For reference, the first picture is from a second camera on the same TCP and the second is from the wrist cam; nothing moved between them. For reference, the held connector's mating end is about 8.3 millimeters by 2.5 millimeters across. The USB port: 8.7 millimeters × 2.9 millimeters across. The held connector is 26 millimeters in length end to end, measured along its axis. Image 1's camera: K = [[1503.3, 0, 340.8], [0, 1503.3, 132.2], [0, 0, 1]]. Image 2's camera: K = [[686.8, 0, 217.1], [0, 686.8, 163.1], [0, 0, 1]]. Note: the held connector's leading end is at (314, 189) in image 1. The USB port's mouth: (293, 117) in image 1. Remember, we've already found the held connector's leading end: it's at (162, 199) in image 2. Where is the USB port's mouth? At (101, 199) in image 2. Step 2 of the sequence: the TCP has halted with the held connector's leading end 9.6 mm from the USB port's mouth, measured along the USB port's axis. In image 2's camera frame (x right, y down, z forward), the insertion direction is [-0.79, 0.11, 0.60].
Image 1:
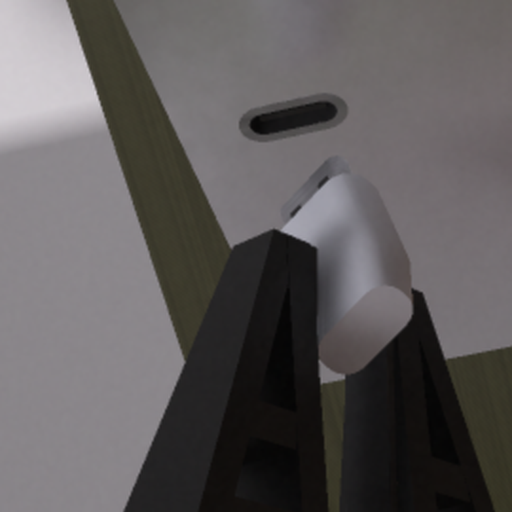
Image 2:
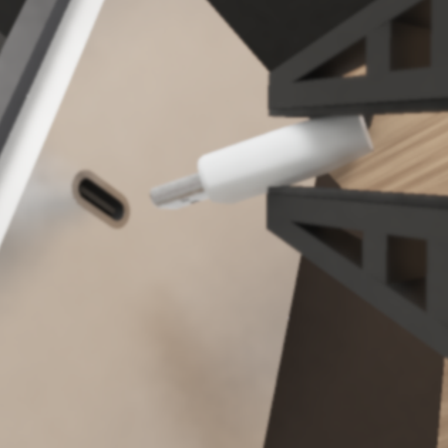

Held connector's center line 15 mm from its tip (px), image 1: (341, 264)
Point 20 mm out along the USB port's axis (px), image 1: (305, 281)
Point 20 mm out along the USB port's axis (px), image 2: (223, 185)
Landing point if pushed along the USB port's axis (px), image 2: (109, 205)
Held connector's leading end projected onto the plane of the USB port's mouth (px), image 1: (307, 115)

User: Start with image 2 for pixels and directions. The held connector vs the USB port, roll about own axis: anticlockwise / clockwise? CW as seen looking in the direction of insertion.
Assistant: Anticlockwise

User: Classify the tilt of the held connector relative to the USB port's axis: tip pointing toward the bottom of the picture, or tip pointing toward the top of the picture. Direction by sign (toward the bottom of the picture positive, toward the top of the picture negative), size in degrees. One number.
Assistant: +12

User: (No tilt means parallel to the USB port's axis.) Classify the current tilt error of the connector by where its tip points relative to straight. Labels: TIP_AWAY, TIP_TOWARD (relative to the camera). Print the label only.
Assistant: TIP_TOWARD

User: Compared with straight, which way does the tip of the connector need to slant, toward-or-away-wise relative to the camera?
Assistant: Away from the camera

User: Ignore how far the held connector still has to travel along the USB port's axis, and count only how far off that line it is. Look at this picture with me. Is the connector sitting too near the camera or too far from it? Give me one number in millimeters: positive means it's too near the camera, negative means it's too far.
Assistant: -1 mm

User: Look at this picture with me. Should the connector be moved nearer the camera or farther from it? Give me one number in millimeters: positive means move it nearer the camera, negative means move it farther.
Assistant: +1 mm
